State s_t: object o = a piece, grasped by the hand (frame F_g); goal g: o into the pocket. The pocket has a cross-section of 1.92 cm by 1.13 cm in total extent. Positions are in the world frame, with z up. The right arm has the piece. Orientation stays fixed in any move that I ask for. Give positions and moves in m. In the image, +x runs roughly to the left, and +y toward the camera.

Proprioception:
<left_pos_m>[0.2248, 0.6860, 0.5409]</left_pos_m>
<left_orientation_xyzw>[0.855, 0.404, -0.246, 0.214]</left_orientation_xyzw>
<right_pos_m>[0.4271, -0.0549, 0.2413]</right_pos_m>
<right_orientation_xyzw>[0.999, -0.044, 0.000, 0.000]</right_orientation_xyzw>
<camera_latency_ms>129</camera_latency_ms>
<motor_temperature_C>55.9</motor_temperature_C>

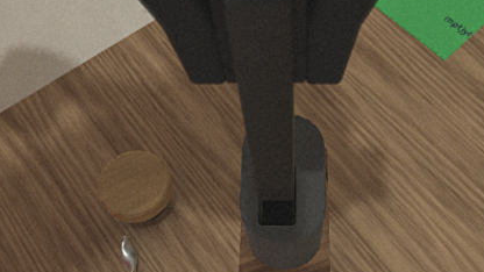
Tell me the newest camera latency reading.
129 ms
